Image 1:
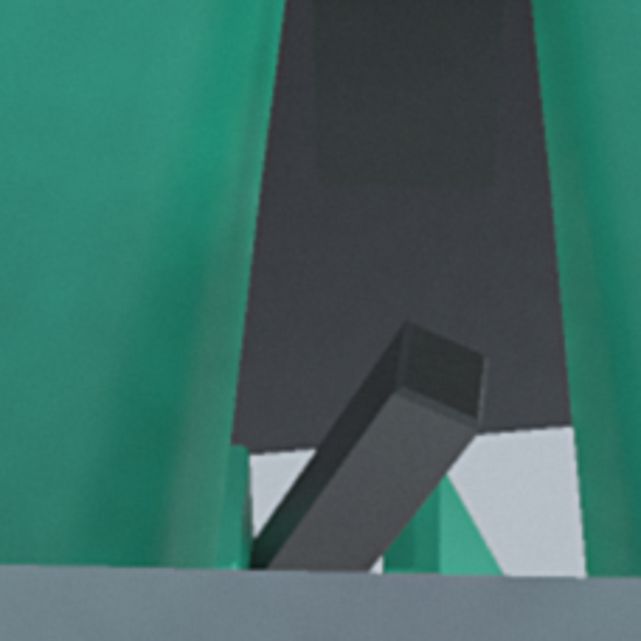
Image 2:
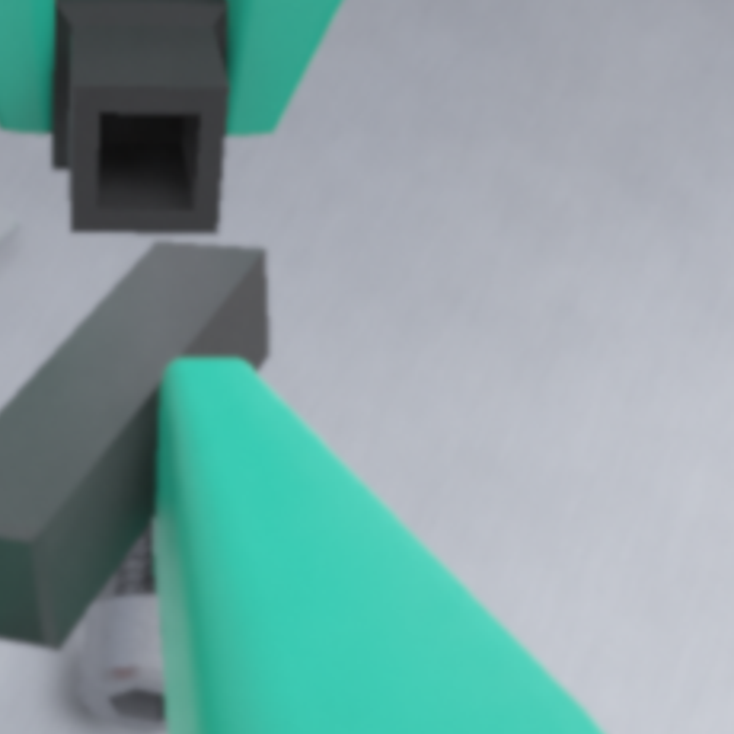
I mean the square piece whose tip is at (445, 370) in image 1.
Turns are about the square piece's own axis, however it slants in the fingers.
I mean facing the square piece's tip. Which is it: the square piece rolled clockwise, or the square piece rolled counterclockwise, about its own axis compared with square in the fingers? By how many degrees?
Clockwise, 8°

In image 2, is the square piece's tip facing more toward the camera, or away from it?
Away

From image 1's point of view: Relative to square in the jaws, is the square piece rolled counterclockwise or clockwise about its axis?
Clockwise
